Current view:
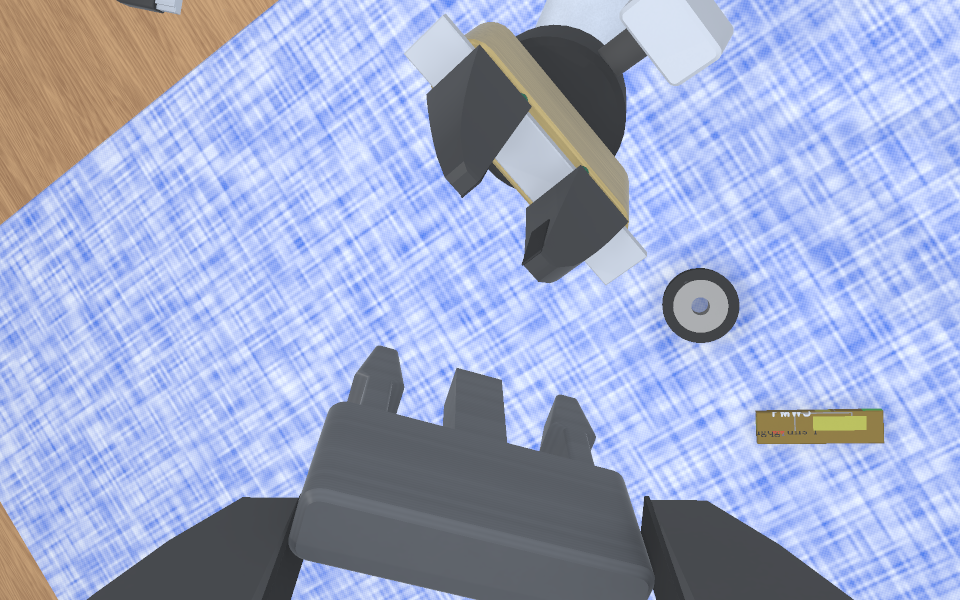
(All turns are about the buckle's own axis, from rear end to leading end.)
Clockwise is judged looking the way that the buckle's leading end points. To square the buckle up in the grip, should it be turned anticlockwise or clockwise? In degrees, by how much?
17° anticlockwise

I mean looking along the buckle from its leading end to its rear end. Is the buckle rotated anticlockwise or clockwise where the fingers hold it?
Anticlockwise

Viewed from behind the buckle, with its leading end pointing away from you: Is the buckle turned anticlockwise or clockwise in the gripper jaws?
Clockwise
